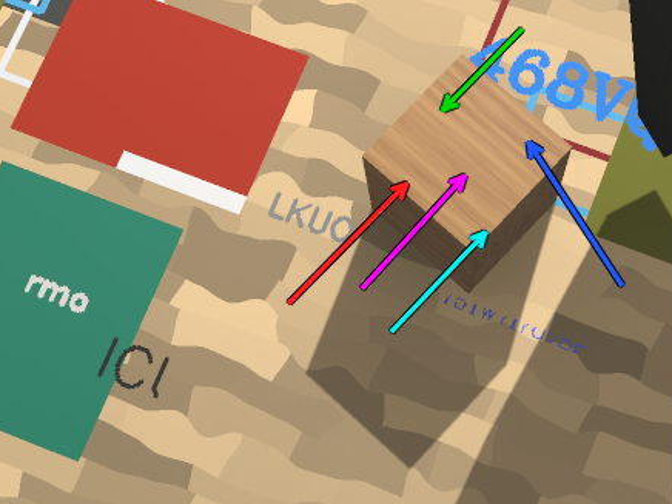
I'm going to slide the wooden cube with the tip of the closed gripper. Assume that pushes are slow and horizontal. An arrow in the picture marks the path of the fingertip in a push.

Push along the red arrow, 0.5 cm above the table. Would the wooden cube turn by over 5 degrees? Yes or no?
Yes
